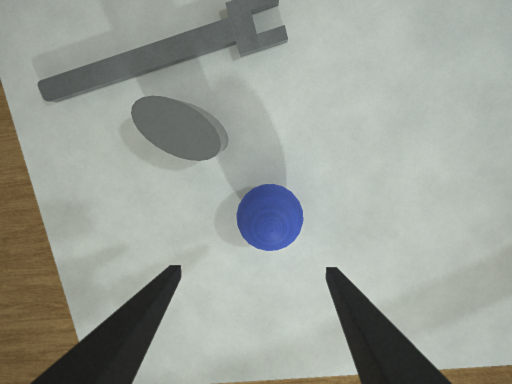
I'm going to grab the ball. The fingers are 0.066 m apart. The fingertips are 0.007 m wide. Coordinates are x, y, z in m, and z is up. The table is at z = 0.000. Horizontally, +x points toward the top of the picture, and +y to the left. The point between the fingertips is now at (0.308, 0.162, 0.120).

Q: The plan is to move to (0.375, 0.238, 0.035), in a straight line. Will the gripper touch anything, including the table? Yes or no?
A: Yes

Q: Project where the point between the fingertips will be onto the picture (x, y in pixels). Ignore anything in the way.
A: (148, 121)

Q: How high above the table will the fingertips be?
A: 0.035 m

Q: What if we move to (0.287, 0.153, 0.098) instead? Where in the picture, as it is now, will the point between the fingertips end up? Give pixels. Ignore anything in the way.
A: (270, 284)

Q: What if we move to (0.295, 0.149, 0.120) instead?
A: (280, 297)

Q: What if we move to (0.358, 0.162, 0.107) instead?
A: (253, 158)

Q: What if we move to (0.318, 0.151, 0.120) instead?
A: (277, 250)

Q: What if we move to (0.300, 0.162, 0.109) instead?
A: (254, 274)

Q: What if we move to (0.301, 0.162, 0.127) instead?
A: (252, 293)

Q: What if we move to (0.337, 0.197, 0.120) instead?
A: (171, 210)
